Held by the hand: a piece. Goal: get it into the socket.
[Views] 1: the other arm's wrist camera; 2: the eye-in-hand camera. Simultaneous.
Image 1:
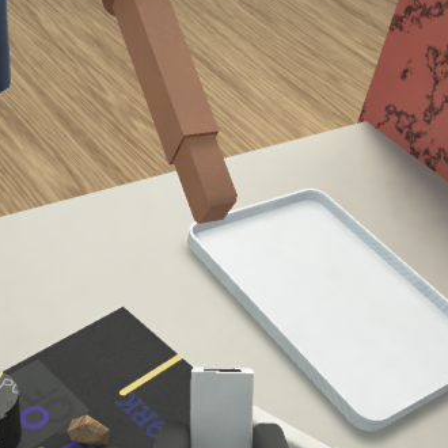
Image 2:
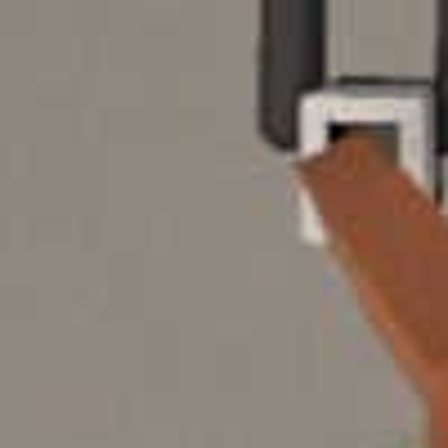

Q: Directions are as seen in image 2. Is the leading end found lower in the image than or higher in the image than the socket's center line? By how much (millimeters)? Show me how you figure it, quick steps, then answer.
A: Leading end at [342, 186], socket at [362, 170]
Gap along the axis ≈ 31.9 mm
Pushed straight in, it lands at [380, 147]
Its miss has a component of 23.3 px up in the image
Scale that way ≈ 9.69 px/mm
Offset = 23.3 / 9.69 = 2.4 mm
So: 2.4 mm higher
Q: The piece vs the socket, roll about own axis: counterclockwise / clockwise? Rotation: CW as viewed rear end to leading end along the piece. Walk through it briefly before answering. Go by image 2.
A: Across its leading end, its midline runs from [312, 200] to [371, 173]
Matched to the socket, that would run from [310, 188] to [374, 184]
So it's rolled about 22° counterclockwise
So: counterclockwise
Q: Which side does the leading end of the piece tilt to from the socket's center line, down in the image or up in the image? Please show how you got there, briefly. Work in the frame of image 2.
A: Leading end at [342, 186]
30 mm back along its center line: [435, 311]
If it were straight, that would be at [293, 236]
The difference has a component of 80.8 px down in the image
At about 12.91 px/mm, that's 80.8 / 12.91 = 6.3 mm
Its rear end leans asin(6.3 / 30) = 12° that way, so its leading end points up in the image
So: up
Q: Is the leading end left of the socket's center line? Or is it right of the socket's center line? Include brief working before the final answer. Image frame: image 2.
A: Leading end at [342, 186], socket at [362, 170]
Gap along the axis ≈ 31.9 mm
Pushed straight in, it lands at [380, 147]
Its miss has a component of 18.3 px right
Scale that way ≈ 9.78 px/mm
Offset = 18.3 / 9.78 = 1.9 mm
So: right
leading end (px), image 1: [217, 213]
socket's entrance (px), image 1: [222, 370]
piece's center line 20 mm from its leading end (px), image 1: [185, 126]
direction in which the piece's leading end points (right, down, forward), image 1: [0.33, 0.93, -0.16]
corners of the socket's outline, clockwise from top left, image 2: [324, 119], [401, 121], [400, 220], [324, 219]
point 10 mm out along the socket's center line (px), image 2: [351, 182]
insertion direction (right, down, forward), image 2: [-0.02, -0.14, 0.99]
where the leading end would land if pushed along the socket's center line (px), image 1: [213, 370]
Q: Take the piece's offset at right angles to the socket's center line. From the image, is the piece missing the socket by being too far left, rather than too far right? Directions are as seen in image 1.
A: Yes
